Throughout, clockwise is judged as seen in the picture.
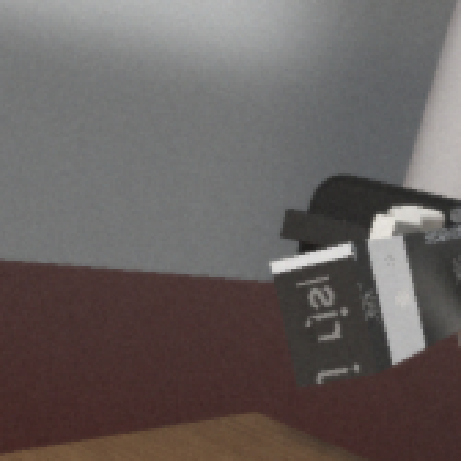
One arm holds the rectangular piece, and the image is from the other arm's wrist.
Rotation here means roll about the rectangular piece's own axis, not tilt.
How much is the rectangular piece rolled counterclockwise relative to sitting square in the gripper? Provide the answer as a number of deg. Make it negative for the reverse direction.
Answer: 27
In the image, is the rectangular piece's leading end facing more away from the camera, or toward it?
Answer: toward
